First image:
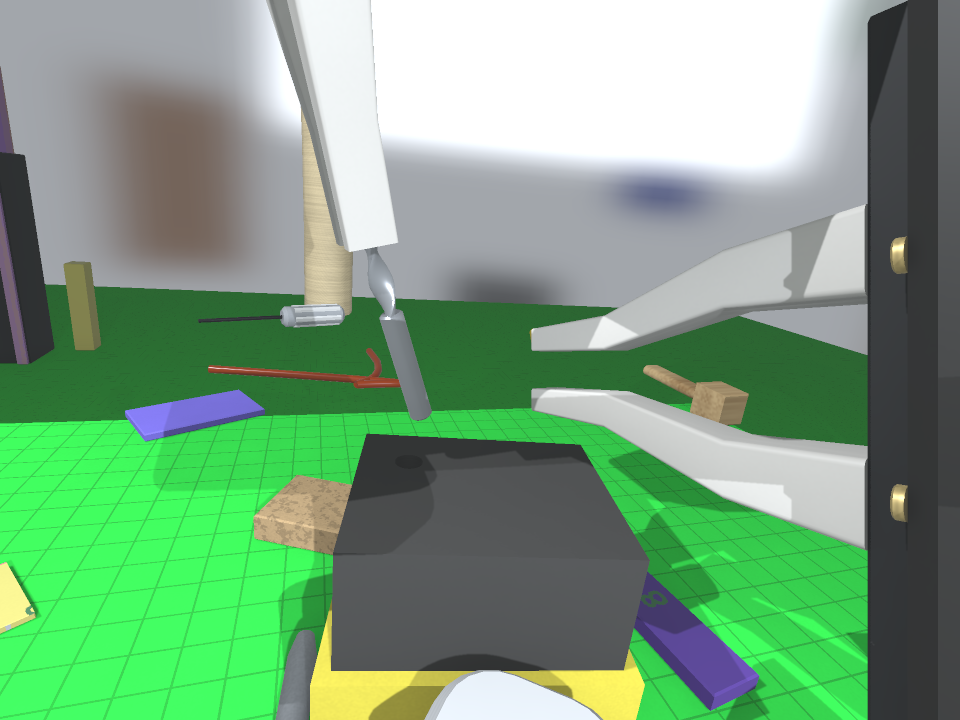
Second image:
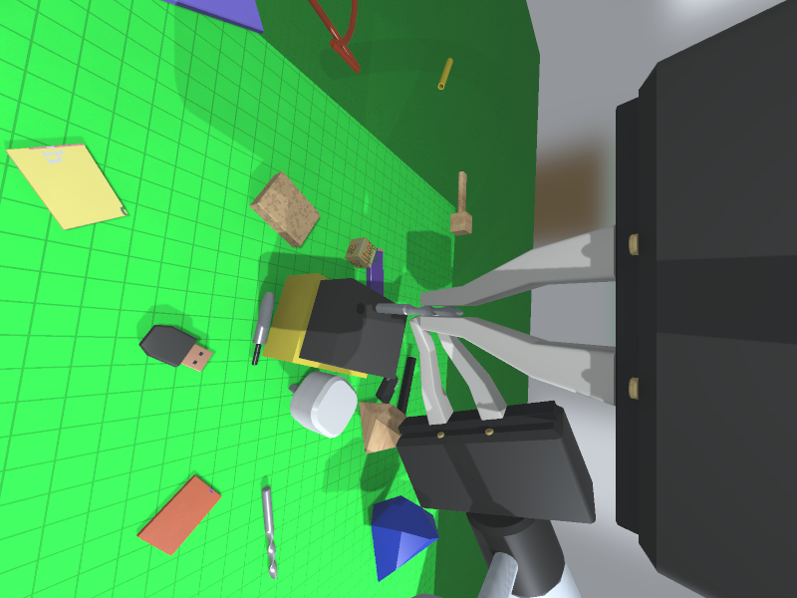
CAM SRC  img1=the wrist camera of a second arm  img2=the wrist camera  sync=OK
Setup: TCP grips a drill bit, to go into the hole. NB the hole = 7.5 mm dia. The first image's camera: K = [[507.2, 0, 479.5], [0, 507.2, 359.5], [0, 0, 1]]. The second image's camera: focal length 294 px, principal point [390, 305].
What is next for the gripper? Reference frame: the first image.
Tilt the drill bit's rear end 18.2 degrees right and 6.9 degrees away from the camera, pivoting on its leading end. Move the drill bit 2.5 mm left and 1.5 mm towards the camera. Then push it straight in.
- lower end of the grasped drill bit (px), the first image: [421, 415]
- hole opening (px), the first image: [408, 461]
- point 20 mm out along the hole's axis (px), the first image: [413, 391]
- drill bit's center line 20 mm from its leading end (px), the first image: [400, 347]
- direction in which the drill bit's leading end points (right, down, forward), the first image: [0.20, 0.88, 0.42]
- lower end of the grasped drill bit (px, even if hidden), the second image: [379, 308]
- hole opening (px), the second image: [360, 308]
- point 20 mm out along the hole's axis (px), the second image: [385, 309]
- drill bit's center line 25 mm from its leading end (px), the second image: [403, 309]
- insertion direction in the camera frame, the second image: [-0.80, -0.01, 0.61]
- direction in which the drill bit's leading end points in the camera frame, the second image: [-0.55, -0.02, 0.84]
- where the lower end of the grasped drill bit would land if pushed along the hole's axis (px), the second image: [363, 307]
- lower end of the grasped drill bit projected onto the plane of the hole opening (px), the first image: [418, 459]
